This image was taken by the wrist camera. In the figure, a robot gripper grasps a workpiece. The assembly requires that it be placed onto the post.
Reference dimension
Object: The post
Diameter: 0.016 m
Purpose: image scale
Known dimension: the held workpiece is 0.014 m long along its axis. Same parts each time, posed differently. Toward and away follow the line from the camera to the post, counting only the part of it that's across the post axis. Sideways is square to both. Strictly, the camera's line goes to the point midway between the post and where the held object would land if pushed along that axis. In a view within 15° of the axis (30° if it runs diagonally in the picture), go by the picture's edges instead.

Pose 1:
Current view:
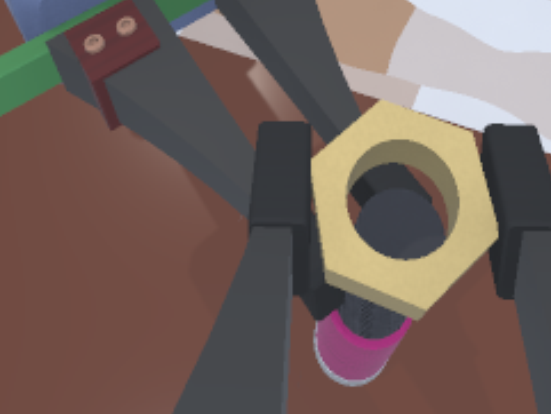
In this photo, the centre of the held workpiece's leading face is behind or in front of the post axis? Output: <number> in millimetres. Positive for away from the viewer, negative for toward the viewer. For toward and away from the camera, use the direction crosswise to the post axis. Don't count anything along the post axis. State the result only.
-1.1
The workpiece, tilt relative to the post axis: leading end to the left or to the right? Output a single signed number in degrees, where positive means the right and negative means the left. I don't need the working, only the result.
0.9
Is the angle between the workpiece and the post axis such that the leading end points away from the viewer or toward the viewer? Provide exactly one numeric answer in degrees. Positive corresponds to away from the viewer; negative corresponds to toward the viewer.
7.0
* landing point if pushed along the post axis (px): (388, 234)

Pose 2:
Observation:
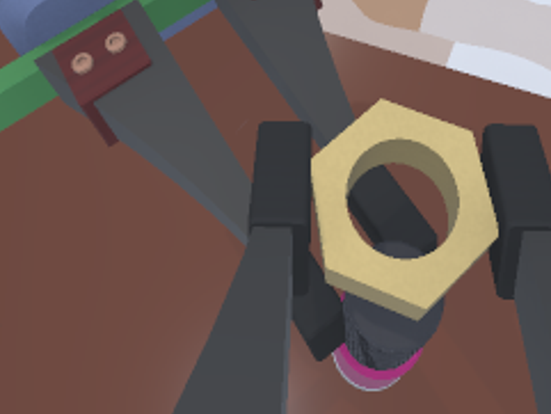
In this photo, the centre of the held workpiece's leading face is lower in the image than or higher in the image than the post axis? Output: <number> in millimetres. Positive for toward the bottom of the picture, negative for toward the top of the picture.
-10.6
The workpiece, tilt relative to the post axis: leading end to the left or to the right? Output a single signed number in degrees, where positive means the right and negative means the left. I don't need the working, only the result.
0.2
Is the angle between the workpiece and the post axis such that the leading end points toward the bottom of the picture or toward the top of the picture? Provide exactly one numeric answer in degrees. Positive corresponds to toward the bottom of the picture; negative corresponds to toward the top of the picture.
0.5
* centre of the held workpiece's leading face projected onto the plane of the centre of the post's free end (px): (394, 220)
